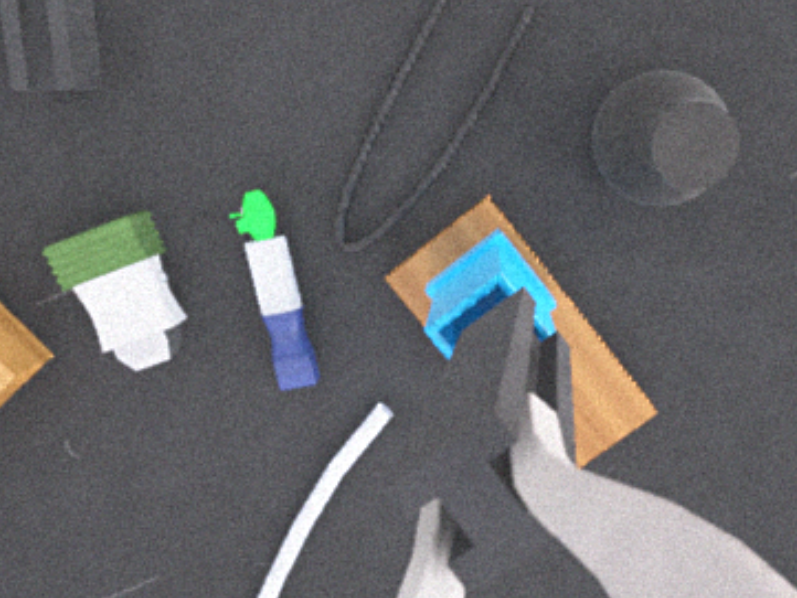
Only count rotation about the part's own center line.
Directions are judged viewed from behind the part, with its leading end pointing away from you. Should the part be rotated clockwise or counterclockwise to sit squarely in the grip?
Counterclockwise
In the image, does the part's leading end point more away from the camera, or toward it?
Away
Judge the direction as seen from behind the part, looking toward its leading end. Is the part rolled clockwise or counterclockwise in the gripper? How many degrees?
10.6 deg clockwise
